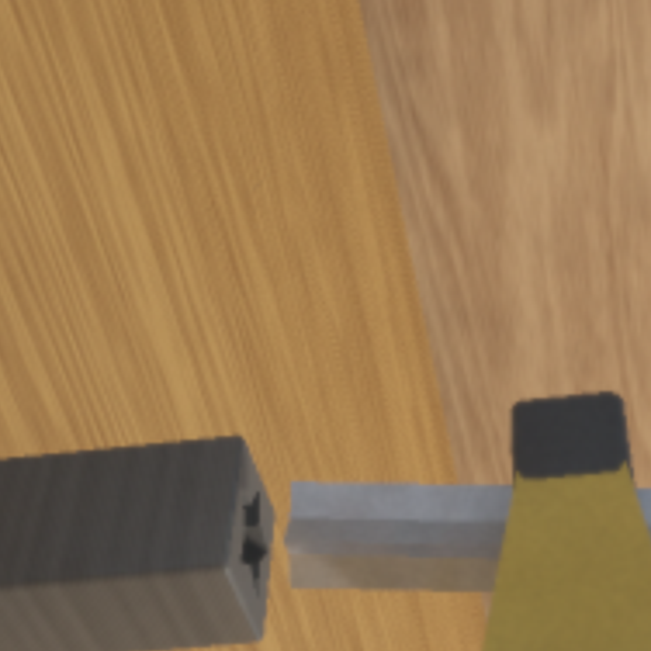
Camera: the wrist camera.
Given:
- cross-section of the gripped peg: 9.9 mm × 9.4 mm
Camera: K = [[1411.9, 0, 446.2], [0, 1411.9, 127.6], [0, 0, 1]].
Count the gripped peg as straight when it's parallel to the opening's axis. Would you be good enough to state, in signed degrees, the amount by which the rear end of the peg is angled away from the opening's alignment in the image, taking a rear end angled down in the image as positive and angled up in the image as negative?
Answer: +6°
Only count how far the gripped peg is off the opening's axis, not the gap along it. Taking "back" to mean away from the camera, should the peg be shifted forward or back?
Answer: back
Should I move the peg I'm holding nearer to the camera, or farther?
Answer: I should move it farther.
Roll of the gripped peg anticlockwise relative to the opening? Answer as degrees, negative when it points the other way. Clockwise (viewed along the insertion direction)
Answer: -13
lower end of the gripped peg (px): (294, 531)
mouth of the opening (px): (253, 537)
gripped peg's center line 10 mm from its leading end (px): (396, 533)
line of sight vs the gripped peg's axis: 78°
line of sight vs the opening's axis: 76°
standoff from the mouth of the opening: 5.5 mm
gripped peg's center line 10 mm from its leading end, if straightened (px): (396, 522)
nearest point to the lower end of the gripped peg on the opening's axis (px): (307, 532)
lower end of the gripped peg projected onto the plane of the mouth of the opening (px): (238, 536)
